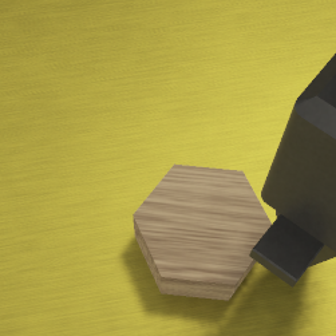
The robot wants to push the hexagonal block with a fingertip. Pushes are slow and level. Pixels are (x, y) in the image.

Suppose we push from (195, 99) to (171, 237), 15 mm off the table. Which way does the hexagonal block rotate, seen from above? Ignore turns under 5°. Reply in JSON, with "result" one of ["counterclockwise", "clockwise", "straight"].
{"result": "counterclockwise"}
